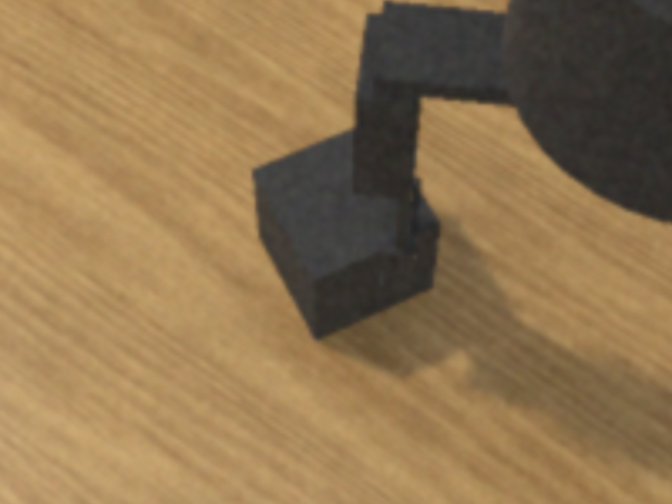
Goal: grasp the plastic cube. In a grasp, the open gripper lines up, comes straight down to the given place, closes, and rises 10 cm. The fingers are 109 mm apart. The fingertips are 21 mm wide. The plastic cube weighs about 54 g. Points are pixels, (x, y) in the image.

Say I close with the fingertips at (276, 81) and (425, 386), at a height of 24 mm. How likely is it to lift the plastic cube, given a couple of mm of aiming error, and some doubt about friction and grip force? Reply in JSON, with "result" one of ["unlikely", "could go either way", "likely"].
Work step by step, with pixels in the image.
Way in: clear.
The fingers overlap it by 16 mm from their tips.
Width at the pads: 40 mm
Once gripped, the pads press on it head-on.
Weight: about 54 g
Center of mass: (345, 230), 1 mm horizontally from the middle of where it's gripped
The pads can hold that.
Answer: {"result": "likely"}
